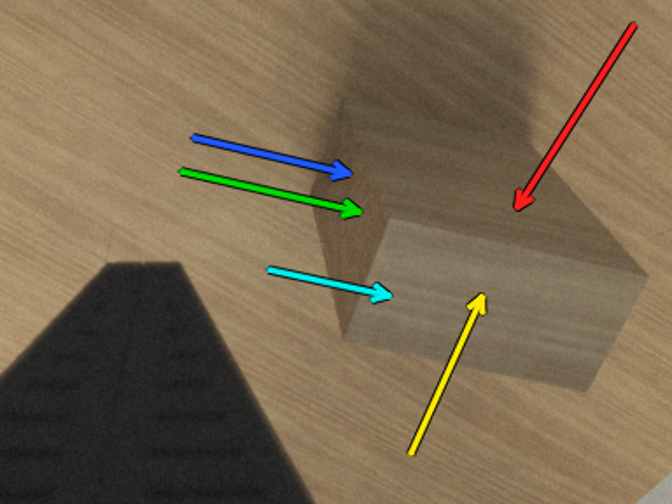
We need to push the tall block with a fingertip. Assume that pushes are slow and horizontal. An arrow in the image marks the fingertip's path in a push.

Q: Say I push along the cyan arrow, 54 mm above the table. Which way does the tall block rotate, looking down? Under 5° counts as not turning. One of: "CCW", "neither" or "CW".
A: CCW
